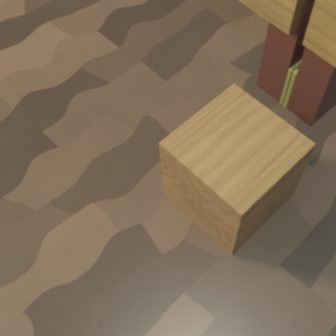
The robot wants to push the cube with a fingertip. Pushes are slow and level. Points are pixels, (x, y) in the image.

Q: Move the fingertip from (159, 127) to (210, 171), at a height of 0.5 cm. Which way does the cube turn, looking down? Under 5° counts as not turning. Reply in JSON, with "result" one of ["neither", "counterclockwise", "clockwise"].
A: {"result": "neither"}
